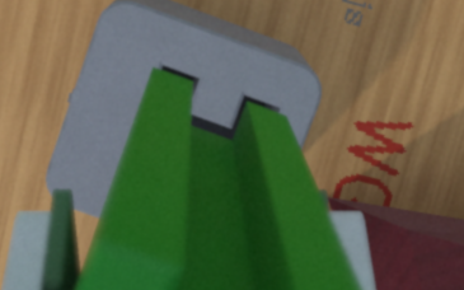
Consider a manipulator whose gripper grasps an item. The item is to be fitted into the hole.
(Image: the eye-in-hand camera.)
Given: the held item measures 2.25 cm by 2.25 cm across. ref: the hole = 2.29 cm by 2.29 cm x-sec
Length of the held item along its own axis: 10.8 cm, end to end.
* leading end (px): [195, 156]
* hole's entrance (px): [200, 145]
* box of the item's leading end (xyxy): [113, 77, 278, 232]
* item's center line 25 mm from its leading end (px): [195, 189]
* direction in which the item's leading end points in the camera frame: [-0.03, -0.25, 0.97]
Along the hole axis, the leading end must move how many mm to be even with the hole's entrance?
Unclear when looking along the axis: about 10 to 33 mm. A side view would help.
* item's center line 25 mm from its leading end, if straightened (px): [195, 189]
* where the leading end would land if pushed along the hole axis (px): [196, 127]
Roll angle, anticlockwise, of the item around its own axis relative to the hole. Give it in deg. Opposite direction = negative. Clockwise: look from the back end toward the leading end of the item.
0
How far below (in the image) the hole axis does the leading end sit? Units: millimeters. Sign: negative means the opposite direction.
-3
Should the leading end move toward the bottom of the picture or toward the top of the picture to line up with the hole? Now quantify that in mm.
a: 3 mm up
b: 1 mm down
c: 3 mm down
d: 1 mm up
c
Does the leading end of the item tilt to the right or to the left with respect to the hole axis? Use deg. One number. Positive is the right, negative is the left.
0
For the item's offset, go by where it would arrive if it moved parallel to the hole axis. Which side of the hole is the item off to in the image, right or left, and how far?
Left, 1 mm
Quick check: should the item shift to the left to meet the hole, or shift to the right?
It should shift to the right.
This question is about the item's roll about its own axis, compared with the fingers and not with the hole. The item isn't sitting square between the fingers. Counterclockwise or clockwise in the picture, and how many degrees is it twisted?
Clockwise, 20°
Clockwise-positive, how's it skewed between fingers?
+20°
